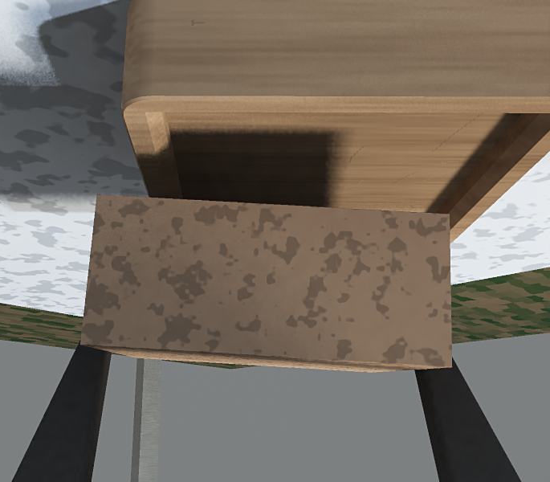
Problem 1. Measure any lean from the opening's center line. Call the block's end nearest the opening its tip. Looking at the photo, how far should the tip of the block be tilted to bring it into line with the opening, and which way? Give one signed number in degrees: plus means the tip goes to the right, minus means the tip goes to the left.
-4°
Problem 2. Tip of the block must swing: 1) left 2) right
1
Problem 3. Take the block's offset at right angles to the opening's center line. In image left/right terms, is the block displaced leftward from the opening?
Yes
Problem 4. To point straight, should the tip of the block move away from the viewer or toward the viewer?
away
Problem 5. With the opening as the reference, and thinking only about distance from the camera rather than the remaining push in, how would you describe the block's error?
Further from the camera than the target
